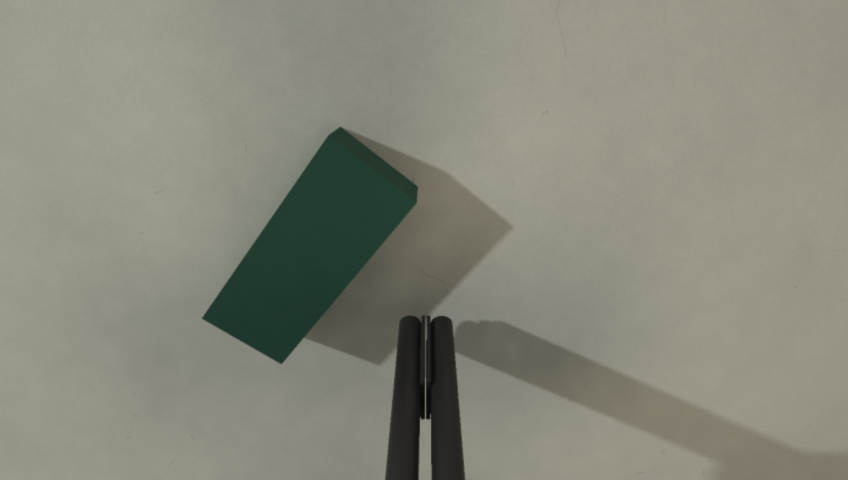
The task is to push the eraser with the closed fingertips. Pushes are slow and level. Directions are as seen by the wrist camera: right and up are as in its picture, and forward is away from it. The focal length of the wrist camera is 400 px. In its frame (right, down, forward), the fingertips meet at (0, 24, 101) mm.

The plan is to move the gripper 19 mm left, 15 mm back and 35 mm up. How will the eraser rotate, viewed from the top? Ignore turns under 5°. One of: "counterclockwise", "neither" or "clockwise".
counterclockwise
